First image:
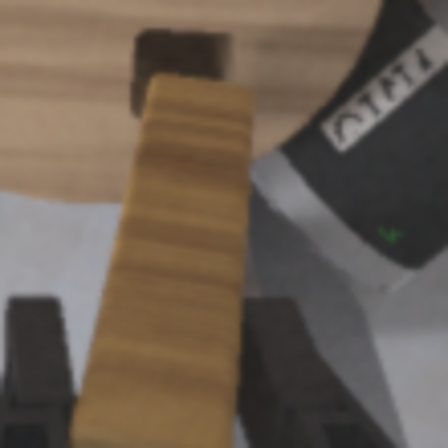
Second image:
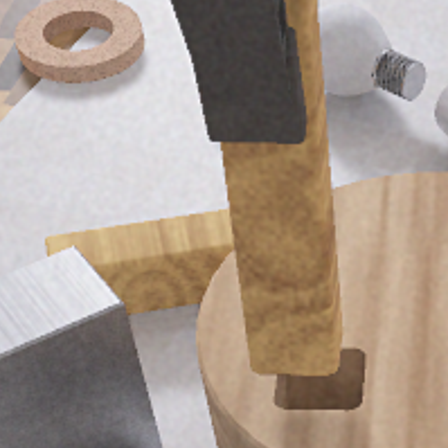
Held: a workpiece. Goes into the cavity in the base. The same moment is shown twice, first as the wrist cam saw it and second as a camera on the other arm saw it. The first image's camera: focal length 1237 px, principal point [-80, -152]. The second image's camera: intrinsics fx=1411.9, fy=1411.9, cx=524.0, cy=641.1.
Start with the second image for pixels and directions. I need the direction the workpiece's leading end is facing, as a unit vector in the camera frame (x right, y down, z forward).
[-0.03, 0.70, 0.72]
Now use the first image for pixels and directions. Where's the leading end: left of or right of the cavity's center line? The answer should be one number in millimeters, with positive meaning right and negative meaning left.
+1.3
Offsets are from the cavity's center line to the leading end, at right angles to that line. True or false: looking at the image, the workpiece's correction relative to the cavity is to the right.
False
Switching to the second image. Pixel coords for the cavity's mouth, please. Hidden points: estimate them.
[320, 378]
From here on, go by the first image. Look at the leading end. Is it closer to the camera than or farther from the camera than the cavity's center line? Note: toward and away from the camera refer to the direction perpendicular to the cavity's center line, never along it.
farther
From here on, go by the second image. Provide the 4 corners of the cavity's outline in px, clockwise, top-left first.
[280, 346], [367, 348], [361, 410], [272, 409]
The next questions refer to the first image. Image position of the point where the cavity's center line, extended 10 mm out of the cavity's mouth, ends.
[188, 105]
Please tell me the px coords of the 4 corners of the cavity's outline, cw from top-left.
[134, 27], [241, 33], [233, 126], [128, 119]
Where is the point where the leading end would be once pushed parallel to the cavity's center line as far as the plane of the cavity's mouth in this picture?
[194, 96]
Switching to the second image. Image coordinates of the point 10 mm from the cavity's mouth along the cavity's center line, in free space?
[316, 343]
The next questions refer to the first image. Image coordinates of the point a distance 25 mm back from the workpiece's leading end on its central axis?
[188, 202]
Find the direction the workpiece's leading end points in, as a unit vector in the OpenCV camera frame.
[0.28, -0.30, 0.91]
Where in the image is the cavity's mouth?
[184, 77]
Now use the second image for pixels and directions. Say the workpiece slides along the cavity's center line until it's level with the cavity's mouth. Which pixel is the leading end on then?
[302, 384]
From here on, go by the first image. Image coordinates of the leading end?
[199, 123]
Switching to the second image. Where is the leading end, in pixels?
[297, 352]
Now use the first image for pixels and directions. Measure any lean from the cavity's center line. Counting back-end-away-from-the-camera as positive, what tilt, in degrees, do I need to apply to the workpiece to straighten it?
2 degrees
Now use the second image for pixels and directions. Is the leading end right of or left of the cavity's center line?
left
